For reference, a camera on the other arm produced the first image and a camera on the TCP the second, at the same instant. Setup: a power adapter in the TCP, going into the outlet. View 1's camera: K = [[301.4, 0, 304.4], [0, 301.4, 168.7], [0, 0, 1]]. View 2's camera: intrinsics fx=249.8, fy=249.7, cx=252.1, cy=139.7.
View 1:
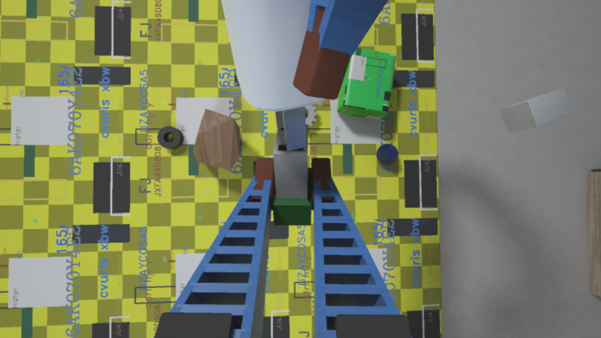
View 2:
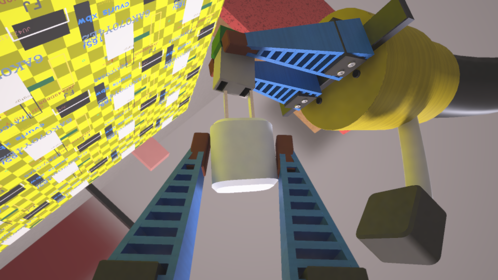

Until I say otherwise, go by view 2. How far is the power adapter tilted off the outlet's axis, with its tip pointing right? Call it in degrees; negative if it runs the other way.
-4

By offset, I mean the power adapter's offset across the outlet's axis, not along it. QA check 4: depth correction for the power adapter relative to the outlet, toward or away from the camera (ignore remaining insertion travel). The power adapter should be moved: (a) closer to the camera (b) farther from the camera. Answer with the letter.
a

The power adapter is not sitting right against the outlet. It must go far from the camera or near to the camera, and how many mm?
Near to the camera, by 1 mm.

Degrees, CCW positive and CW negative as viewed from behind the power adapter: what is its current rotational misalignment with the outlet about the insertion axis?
18°

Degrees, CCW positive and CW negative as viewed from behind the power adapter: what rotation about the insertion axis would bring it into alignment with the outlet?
-18°

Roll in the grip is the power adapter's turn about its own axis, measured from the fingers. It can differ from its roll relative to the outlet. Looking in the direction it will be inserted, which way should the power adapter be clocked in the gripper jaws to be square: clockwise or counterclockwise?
Counterclockwise

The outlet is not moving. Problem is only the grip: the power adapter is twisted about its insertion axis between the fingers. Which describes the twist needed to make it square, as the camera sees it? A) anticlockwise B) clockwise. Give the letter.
A

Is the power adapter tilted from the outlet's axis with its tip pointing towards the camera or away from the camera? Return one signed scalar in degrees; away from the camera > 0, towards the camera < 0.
-4

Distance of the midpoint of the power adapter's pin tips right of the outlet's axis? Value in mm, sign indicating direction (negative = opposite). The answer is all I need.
2

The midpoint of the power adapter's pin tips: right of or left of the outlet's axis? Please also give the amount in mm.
2 mm right
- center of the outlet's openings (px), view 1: (291, 137)
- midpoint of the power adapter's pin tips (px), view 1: (291, 136)
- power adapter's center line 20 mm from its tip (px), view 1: (286, 80)
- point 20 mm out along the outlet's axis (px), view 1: (290, 79)
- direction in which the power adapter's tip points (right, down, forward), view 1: [0.04, 0.72, 0.69]
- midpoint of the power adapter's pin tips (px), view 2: (237, 92)
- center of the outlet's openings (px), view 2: (233, 89)
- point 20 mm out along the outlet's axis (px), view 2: (233, 124)
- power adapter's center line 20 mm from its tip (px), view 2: (240, 129)
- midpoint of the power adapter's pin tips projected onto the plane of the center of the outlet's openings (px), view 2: (237, 90)
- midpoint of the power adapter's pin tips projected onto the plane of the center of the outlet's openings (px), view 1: (291, 140)

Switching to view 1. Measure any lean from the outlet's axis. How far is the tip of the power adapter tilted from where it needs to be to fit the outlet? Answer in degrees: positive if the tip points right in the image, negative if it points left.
+3°

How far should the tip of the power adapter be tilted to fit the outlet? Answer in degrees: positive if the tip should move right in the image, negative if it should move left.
-3°
